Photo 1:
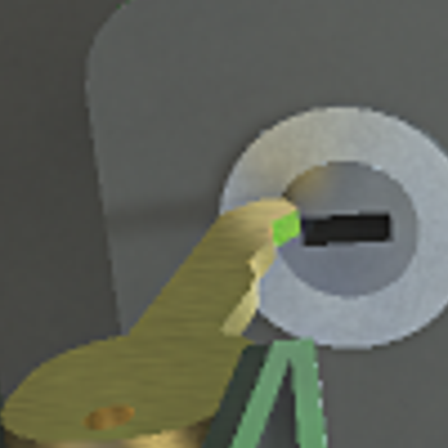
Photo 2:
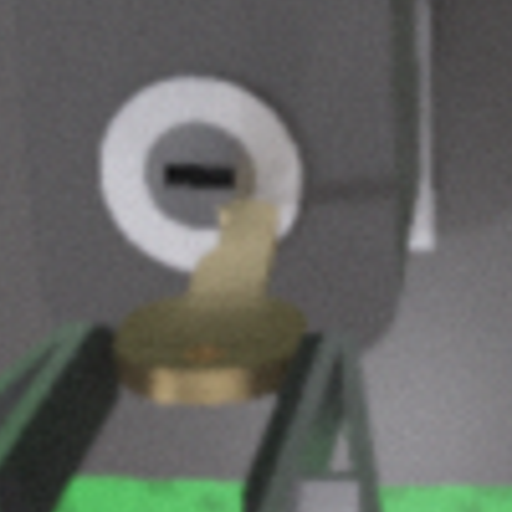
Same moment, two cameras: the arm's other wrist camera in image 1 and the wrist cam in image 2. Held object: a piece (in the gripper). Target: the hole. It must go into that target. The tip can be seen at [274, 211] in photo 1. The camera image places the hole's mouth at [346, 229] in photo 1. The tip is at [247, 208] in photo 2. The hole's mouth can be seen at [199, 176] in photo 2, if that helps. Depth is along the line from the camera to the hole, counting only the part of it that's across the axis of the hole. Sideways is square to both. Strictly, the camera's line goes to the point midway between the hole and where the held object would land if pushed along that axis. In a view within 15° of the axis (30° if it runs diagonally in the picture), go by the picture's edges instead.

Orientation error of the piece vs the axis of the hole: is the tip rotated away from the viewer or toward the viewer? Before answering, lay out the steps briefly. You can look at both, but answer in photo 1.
If it were straight, the piece would be seen about 24° from end-on
It's seen about 26° from end-on
Its back end leans 26 - 24 = 2° away from the viewer, so its tip points toward the viewer
Answer: Toward
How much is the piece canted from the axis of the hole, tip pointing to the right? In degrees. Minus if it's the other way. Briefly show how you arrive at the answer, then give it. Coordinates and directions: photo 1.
Tip at [274, 211]
30 mm back along its center line: [181, 342]
If it were straight, that would be at [203, 339]
The difference has a component of 18.8 px to the left
At about 11.77 px/mm, that's 18.8 / 11.77 = 1.6 mm
Its back end leans asin(1.6 / 30) = 3° that way, so its tip points to the right
Answer: 3
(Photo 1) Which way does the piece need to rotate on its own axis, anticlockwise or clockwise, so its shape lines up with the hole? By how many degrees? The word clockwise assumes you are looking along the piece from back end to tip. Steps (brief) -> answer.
Across its tip, its midline runs from [262, 212] to [287, 211]
Matched to the hole, that would run from [262, 212] to [287, 211]
So it's rolled about 0°
Answer: 0°
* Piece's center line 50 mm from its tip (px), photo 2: [203, 381]
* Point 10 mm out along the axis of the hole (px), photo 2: [184, 203]
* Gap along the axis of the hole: 2.5 mm
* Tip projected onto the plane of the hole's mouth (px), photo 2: [251, 201]
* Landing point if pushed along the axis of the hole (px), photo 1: [279, 202]
